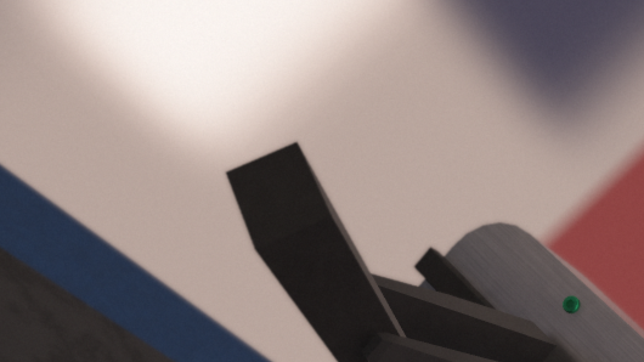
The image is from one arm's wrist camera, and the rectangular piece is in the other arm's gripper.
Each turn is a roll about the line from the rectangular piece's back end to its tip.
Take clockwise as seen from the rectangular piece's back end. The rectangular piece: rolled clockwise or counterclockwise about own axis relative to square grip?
Counterclockwise

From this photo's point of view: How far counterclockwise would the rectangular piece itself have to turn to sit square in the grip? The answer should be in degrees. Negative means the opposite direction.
13
